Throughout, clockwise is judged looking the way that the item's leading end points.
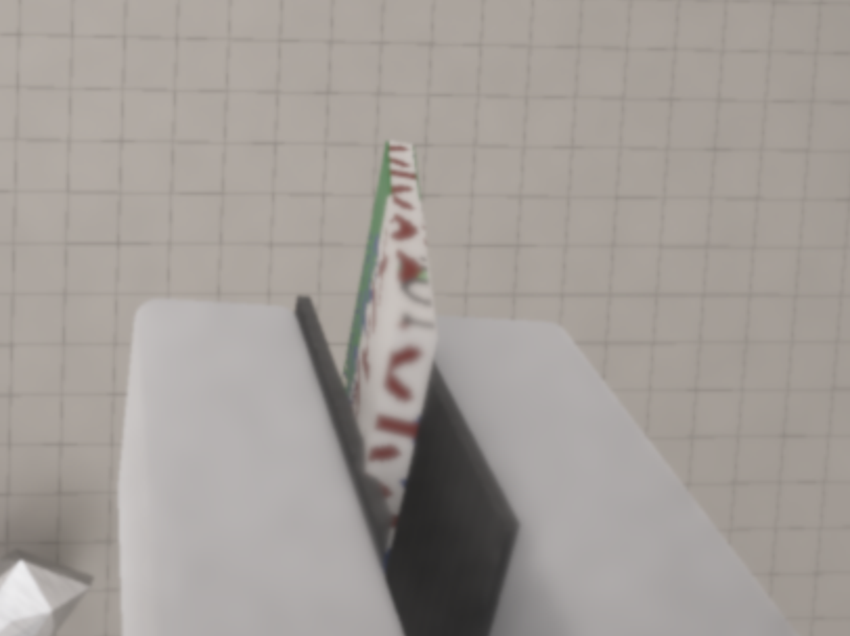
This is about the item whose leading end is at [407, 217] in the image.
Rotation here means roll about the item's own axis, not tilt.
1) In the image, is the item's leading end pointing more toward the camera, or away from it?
Toward
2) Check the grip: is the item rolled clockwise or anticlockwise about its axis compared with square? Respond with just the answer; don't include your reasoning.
Anticlockwise
